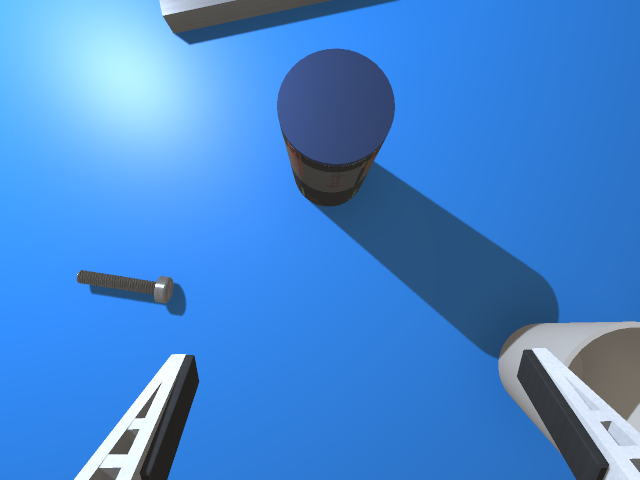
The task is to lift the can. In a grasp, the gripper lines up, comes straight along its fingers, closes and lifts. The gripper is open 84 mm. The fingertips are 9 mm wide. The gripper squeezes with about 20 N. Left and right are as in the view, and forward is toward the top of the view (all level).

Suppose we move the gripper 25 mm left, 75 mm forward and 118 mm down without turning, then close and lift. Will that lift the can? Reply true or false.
false
